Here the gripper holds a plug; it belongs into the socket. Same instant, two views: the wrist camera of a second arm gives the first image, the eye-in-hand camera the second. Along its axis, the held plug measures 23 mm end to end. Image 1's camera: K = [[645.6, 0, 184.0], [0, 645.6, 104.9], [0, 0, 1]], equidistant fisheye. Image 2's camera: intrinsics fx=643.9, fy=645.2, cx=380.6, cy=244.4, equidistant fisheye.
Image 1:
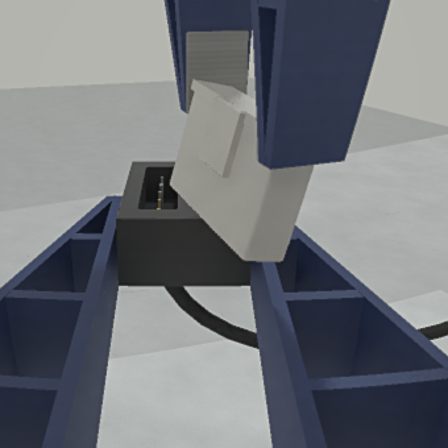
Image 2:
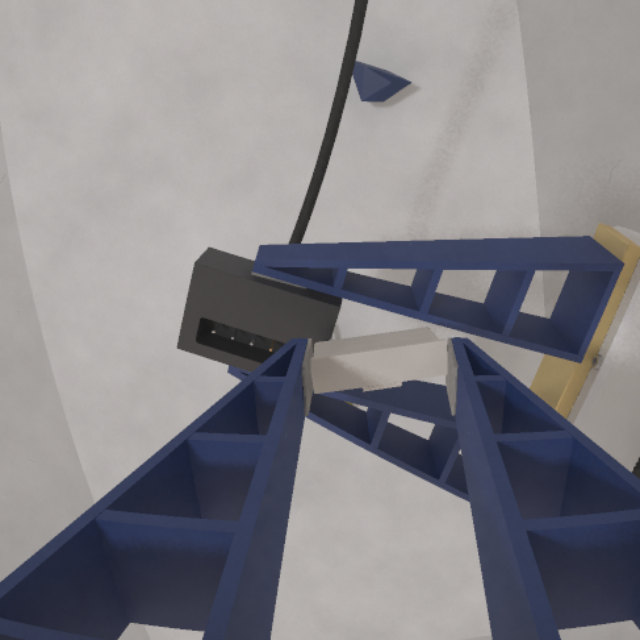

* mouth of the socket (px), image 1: (160, 186)
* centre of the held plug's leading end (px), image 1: (220, 220)
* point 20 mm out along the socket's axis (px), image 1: (159, 104)
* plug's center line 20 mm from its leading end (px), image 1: (250, 120)
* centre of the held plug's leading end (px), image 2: (373, 349)
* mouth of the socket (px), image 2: (250, 346)
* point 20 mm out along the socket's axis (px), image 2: (235, 377)
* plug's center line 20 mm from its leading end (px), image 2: (379, 365)
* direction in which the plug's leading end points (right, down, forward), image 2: [-0.08, -0.05, 1.00]
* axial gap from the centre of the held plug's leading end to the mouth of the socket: 4.4 mm
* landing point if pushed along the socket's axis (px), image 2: (374, 342)
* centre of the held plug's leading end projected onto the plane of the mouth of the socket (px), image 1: (220, 241)

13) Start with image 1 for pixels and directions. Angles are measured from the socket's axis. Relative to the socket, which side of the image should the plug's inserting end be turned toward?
Right

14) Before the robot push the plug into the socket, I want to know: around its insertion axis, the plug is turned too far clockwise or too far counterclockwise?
Too far counterclockwise

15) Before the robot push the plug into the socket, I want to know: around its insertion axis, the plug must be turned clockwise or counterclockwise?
Clockwise

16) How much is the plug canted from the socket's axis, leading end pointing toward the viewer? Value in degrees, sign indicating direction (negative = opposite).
-1

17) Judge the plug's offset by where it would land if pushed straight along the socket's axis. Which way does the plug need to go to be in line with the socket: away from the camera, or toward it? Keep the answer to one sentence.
It needs to go away from the camera.

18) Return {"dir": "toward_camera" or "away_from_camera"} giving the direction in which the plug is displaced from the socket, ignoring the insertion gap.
{"dir": "toward_camera"}

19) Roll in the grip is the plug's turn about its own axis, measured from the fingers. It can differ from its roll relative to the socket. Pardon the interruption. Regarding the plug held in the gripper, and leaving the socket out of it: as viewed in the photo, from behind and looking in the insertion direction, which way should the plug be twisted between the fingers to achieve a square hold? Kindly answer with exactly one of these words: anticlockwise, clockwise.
clockwise

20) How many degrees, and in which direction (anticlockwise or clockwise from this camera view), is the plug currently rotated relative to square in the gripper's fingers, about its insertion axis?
7°, anticlockwise

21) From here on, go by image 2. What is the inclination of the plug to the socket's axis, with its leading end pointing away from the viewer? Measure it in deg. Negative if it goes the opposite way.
15

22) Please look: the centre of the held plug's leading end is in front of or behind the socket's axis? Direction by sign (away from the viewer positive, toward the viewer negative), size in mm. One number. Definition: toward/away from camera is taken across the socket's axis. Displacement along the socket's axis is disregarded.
-11.7

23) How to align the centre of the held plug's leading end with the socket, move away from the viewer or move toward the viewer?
away
